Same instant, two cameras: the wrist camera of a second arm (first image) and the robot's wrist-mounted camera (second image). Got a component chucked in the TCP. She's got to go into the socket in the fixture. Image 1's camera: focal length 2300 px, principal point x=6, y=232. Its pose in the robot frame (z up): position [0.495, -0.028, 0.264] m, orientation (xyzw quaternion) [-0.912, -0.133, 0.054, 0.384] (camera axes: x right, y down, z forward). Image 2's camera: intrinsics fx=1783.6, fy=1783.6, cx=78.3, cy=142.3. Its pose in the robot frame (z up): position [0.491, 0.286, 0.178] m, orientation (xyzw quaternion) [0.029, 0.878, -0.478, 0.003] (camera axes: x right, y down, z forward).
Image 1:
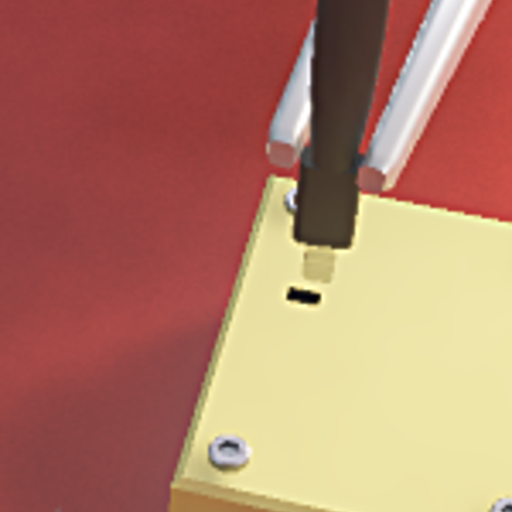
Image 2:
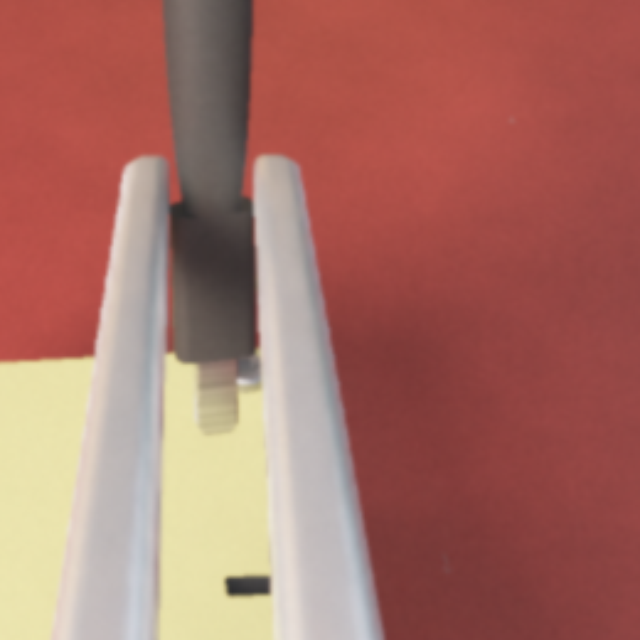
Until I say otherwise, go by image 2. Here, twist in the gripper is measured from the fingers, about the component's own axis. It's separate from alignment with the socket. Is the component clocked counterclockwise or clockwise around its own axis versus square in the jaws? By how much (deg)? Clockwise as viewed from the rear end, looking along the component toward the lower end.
11° counterclockwise

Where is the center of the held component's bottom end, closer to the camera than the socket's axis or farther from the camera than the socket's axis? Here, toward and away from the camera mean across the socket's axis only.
farther

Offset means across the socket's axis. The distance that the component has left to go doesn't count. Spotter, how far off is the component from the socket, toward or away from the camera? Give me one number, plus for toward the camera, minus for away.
-7.4 mm

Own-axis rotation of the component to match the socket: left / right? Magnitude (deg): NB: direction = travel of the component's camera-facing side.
5° left

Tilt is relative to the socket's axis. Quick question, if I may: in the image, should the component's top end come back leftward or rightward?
It should come back 2° rightward.

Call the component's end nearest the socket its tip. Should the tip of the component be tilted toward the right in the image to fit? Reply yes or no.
no

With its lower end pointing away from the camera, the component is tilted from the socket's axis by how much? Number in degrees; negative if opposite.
-9

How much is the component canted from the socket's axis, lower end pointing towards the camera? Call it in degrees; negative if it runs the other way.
9

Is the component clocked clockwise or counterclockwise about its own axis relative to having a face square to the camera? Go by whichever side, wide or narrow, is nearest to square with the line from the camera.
counterclockwise
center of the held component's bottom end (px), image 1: x=317, y=277
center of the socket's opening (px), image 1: x=303, y=296
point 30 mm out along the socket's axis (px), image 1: x=328, y=116
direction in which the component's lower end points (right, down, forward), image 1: [0.03, 0.60, 0.80]
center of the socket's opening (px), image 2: x=248, y=585
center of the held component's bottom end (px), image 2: x=216, y=429
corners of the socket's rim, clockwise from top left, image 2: x=223, y=576, x=270, y=573, x=274, y=595, x=226, y=597
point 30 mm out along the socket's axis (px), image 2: x=255, y=321
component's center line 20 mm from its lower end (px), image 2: x=212, y=230
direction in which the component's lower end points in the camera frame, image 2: [0.05, 0.91, 0.41]
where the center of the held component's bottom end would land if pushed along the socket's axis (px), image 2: x=215, y=524
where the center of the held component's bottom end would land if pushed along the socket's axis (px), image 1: x=308, y=343

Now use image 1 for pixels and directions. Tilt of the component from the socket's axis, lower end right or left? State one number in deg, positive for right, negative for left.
0

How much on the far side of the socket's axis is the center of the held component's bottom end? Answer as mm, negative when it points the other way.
-7.9

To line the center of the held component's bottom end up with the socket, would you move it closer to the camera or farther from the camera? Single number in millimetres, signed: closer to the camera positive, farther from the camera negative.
-7.9
